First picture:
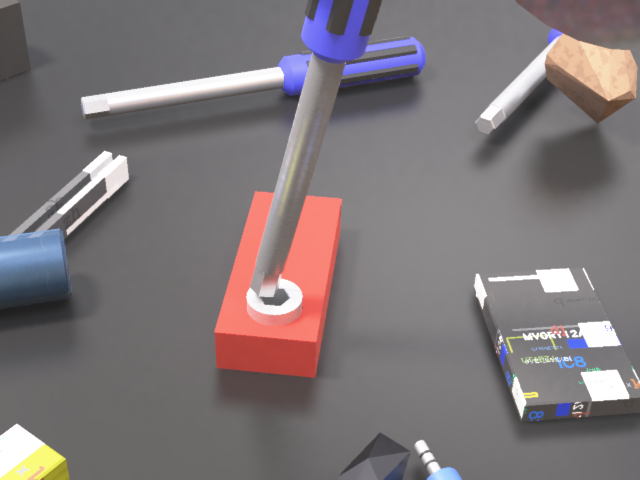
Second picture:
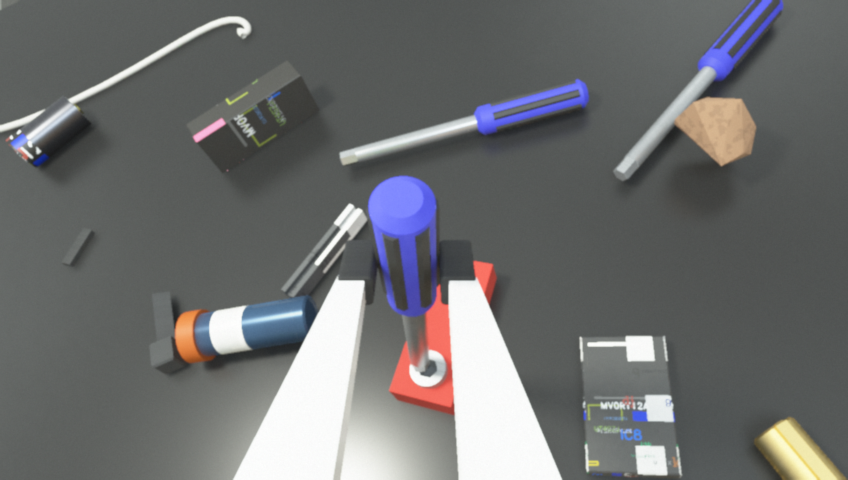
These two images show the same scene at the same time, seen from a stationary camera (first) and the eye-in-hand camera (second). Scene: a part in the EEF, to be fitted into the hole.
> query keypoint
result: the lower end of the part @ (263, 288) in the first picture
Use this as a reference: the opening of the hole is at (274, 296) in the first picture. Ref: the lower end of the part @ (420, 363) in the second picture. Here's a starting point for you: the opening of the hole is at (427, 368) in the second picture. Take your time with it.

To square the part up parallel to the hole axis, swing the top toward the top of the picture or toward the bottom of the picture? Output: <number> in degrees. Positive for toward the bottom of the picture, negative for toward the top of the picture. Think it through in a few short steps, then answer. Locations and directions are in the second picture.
Bottom at (420, 363)
50 mm back along its center line: (416, 328)
If it were straight, that would be at (390, 320)
The difference has a component of 9.6 px toward the bottom of the picture
At about 2.38 px/mm, that's 9.6 / 2.38 = 4.0 mm
Its top leans asin(4.0 / 50) = 5° that way, so its bottom points toward the top of the picture
Answer: -5

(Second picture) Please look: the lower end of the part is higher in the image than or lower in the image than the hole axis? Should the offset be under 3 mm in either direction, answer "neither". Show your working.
Bottom at (420, 363), hole at (427, 368)
Gap along the axis ≈ 2.0 mm
Pushed straight in, it lands at (421, 365)
Its miss has a component of 3.5 px toward the top of the picture
Scale that way ≈ 2.09 px/mm
Offset = 3.5 / 2.09 = 1.7 mm
Answer: neither

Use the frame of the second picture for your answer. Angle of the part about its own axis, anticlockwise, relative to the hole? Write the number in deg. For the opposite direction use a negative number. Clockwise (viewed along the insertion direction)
18
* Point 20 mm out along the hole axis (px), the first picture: (274, 244)
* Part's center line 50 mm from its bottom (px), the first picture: (300, 158)
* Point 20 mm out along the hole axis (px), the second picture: (417, 352)
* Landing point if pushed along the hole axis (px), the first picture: (263, 293)
